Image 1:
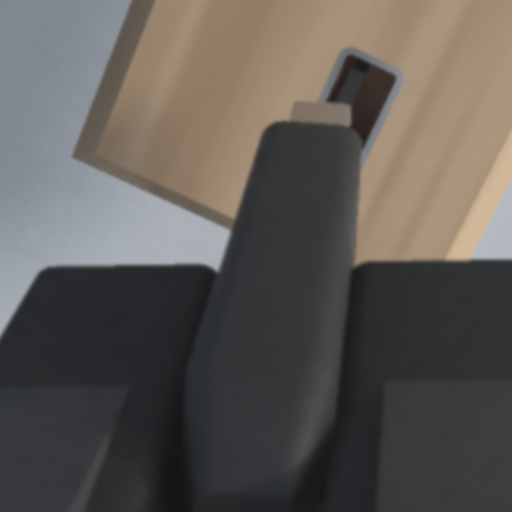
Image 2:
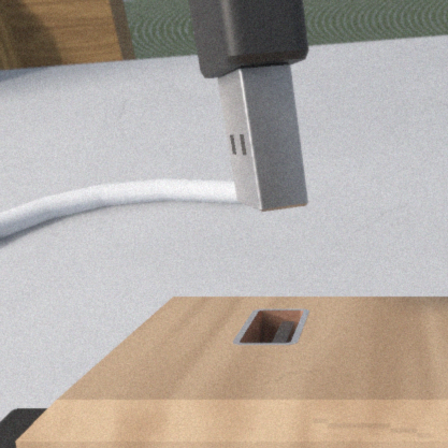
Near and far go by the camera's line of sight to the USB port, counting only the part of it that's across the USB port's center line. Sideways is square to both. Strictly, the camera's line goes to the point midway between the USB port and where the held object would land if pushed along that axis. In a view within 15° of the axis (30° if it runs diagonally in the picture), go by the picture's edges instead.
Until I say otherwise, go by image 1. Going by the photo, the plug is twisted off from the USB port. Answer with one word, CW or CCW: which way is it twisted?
CCW
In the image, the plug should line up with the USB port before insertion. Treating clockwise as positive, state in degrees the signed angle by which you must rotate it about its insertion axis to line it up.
+20°
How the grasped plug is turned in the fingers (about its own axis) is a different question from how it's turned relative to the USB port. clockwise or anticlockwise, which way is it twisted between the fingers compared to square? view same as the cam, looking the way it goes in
clockwise
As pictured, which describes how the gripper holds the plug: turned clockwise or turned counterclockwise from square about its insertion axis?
It's held turned clockwise from square.
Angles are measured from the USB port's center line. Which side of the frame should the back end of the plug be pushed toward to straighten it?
Left
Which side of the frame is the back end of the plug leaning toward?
Right
